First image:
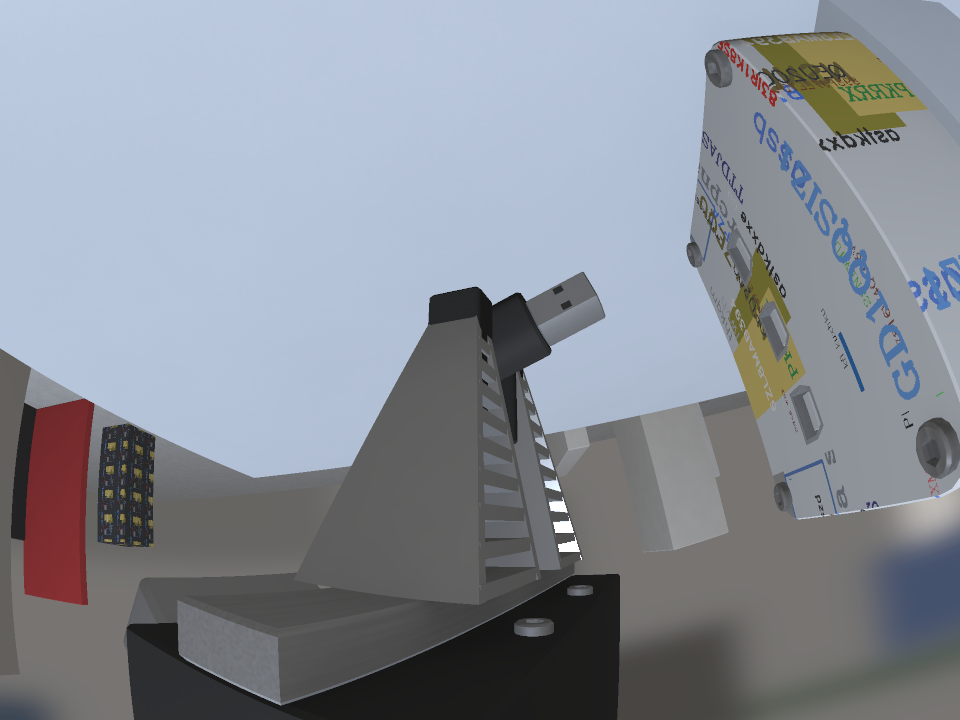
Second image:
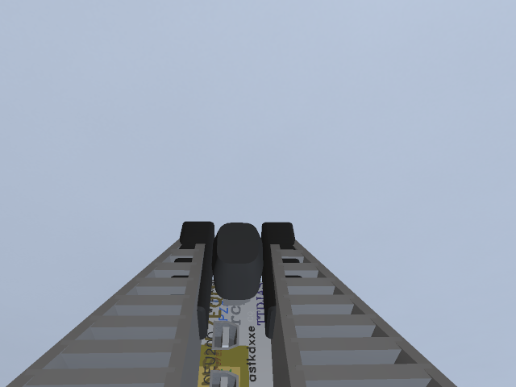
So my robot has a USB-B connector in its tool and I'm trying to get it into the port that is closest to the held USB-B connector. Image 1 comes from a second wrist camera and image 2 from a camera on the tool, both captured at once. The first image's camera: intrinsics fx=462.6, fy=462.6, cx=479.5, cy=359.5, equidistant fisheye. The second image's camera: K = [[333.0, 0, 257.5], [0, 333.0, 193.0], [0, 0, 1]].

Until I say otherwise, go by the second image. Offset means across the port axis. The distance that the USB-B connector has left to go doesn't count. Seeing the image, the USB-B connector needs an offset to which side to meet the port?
The left
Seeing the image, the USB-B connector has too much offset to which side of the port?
The right
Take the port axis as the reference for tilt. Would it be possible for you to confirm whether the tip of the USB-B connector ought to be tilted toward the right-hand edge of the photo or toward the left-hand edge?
It ought to be tilted toward the left-hand edge.
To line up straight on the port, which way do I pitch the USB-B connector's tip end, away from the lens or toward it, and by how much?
Toward the lens, 11°
